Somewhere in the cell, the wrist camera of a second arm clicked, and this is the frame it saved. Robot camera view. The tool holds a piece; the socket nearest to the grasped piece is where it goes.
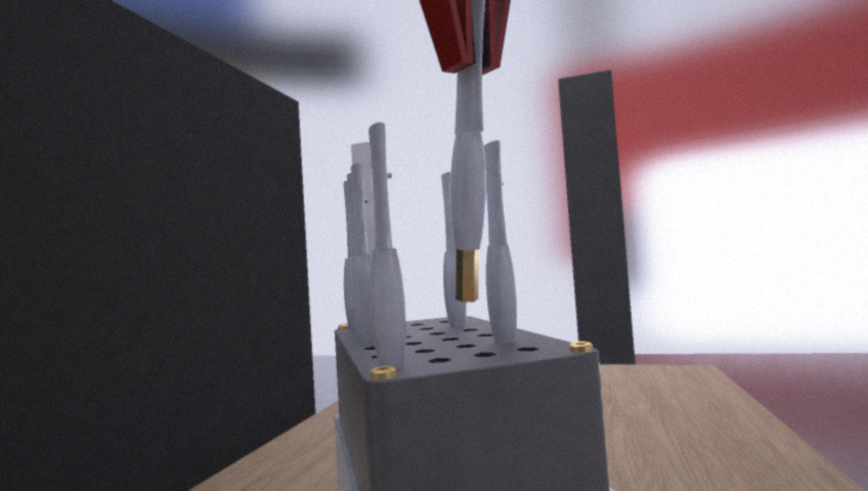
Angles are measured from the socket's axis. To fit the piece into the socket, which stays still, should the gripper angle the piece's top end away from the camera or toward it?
Angle the top end 9 degrees away from the camera.
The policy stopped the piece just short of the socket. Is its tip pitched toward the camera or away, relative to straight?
Its tip is pitched away from the camera.
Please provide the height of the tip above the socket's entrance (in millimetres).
17.6 mm
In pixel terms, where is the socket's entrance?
(484, 354)
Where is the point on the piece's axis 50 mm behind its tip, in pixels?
(468, 134)
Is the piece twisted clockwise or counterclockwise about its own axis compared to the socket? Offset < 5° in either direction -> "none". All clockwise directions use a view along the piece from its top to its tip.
counterclockwise
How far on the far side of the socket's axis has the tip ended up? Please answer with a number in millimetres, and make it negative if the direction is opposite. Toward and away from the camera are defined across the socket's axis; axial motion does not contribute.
-2.6
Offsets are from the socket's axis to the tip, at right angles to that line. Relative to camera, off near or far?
Near
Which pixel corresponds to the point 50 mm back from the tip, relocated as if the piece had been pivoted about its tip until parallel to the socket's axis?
(456, 140)
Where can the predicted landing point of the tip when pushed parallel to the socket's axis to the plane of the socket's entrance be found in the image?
(471, 357)
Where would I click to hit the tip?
(467, 299)
